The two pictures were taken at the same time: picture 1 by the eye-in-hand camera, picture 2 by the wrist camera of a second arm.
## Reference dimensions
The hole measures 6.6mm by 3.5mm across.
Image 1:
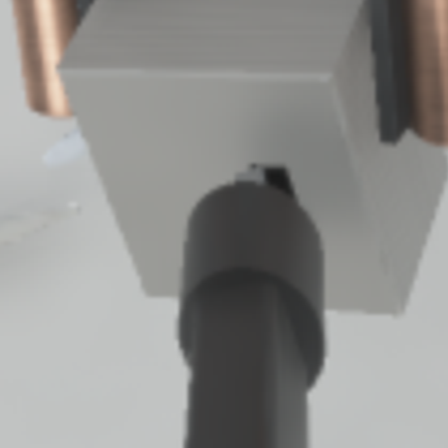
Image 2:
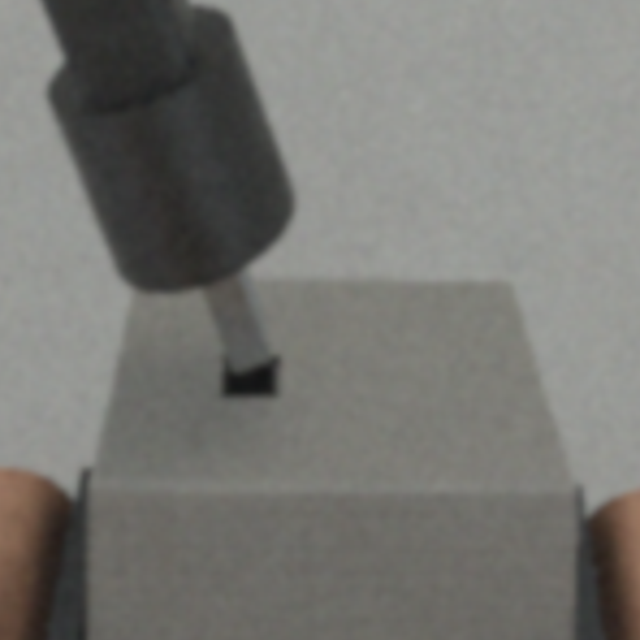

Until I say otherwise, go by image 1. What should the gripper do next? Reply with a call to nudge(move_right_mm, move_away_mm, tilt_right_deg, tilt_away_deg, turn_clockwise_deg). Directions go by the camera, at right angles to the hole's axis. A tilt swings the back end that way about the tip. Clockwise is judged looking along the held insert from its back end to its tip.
nudge(1.8, 2.9, -13, 16, 3)
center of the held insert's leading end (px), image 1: (256, 192)
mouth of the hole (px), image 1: (276, 190)
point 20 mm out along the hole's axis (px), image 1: (213, 340)
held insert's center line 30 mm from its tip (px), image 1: (250, 398)
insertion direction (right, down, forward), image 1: [0.32, -0.60, 0.73]
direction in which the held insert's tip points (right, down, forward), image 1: [0.03, -0.46, 0.89]
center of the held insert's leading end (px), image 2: (251, 345)
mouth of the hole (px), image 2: (250, 375)
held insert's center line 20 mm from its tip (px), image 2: (153, 92)
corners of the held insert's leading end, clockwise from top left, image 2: (230, 330), (267, 317), (272, 361), (234, 374)
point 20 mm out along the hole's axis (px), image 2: (253, 103)
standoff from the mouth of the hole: 3.7 mm
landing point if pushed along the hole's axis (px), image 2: (250, 397)
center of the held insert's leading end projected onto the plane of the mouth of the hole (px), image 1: (267, 166)
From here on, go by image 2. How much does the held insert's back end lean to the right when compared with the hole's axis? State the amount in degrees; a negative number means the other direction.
-19
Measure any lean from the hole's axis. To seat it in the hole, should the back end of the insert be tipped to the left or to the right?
right
